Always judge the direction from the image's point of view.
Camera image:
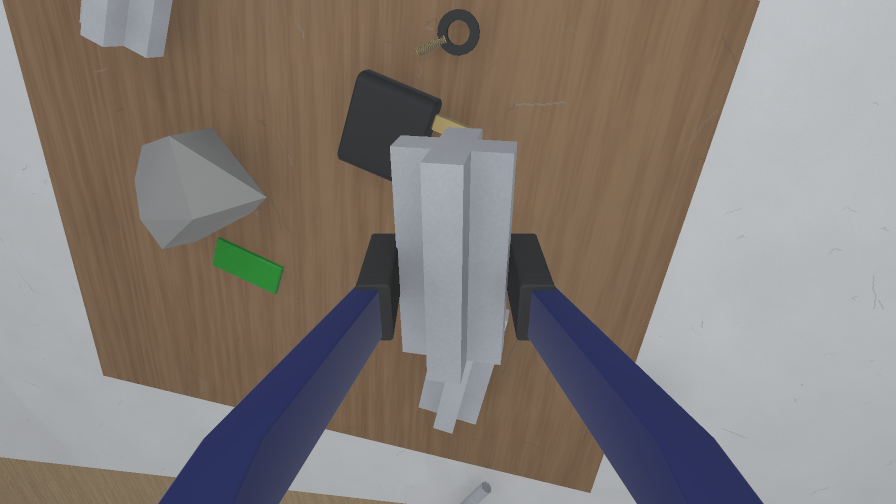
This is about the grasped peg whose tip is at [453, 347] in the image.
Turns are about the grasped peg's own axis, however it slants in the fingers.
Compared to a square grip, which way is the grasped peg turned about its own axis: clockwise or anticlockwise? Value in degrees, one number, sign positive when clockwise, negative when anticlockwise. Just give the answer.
11.4
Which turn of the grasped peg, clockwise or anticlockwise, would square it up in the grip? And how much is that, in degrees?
11.4° anticlockwise
